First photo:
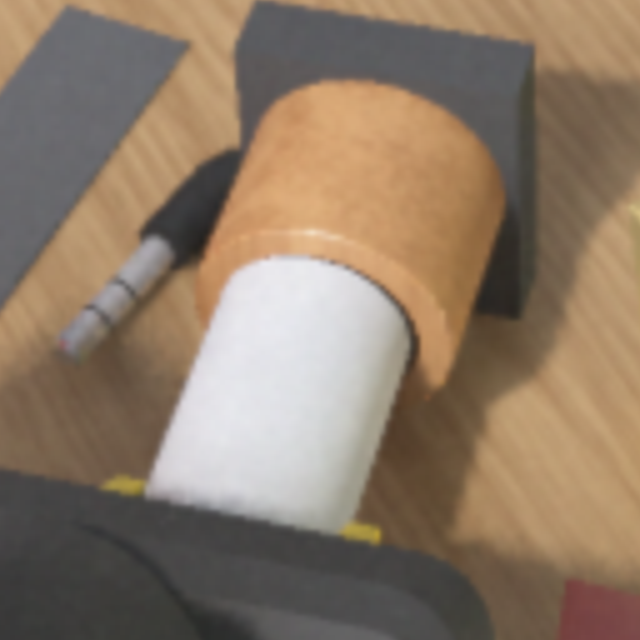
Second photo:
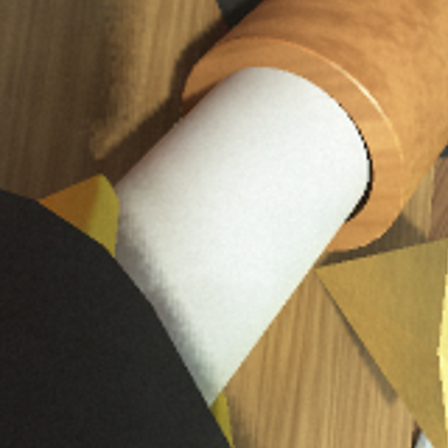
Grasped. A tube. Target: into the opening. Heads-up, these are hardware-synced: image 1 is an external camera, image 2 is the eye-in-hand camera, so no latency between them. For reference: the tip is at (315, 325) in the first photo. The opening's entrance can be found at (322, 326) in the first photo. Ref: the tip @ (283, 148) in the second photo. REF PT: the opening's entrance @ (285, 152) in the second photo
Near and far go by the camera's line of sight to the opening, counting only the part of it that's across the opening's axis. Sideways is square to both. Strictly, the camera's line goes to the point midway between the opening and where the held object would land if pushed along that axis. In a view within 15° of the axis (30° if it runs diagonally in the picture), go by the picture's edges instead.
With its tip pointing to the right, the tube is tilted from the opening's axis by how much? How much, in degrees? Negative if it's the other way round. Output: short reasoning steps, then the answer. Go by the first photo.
Tip at (315, 325)
30 mm back along its center line: (265, 462)
If it were straight, that would be at (263, 462)
The difference has a component of 1.7 px to the right
At about 6.17 px/mm, that's 1.7 / 6.17 = 0.3 mm
Its back end leans asin(0.3 / 30) = 1° that way, so its tip points to the left
So: -1

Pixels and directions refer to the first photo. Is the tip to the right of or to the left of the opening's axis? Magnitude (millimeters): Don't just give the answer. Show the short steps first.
Tip at (315, 325), opening at (322, 326)
Gap along the axis ≈ 0.3 mm
Pushed straight in, it lands at (315, 324)
Its miss has a component of 7.2 px to the left
Scale that way ≈ 5.95 px/mm
Offset = 7.2 / 5.95 = 1.2 mm
So: 1.2 mm left
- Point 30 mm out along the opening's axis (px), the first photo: (271, 463)
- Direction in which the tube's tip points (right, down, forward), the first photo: [0.24, -0.62, 0.75]
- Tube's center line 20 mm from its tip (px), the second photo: (226, 214)
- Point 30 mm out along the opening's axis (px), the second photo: (196, 255)
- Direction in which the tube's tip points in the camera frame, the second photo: [0.53, -0.61, 0.59]
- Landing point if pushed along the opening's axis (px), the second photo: (284, 147)
